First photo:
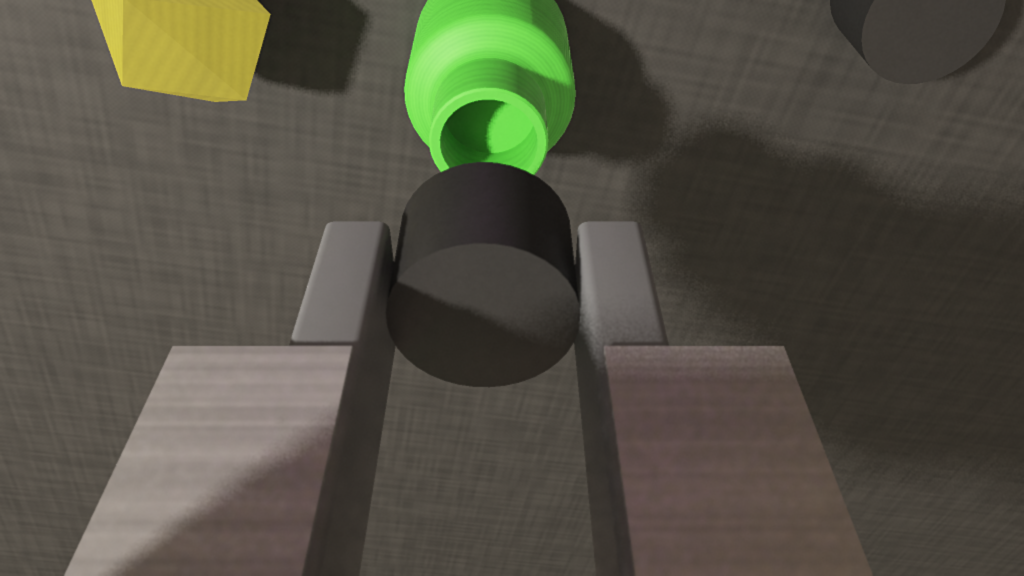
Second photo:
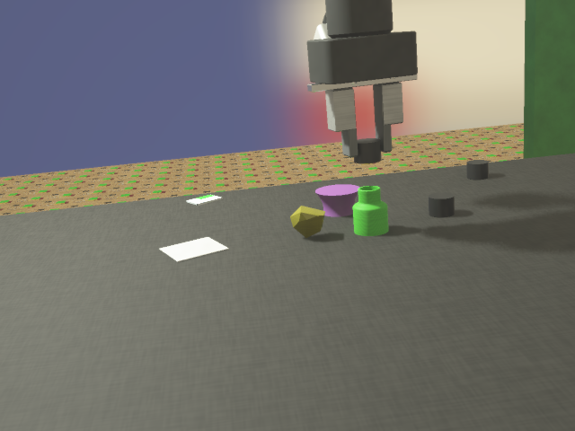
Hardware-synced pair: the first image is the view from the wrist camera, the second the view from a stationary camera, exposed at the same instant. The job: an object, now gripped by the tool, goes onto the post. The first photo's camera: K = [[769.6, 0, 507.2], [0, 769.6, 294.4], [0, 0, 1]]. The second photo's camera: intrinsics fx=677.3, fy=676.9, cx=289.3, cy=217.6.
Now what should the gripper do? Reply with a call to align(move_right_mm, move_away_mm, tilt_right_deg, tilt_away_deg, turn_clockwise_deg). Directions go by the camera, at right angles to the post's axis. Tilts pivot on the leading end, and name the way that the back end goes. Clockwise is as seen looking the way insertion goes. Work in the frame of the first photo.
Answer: align(0.0, -0.3, 0, 0, 0)
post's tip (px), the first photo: (488, 144)
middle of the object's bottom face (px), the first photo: (485, 234)
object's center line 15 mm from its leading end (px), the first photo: (483, 306)
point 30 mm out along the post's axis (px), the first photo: (485, 259)
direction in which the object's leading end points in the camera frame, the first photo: [0.00, -0.65, 0.76]
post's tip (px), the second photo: (369, 188)
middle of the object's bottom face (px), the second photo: (367, 161)
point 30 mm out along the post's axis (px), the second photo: (367, 154)
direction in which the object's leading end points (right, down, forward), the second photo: [0.08, 0.96, 0.27]
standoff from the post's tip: 24 mm
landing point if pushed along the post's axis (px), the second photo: (369, 188)
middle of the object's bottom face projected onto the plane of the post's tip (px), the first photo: (488, 145)
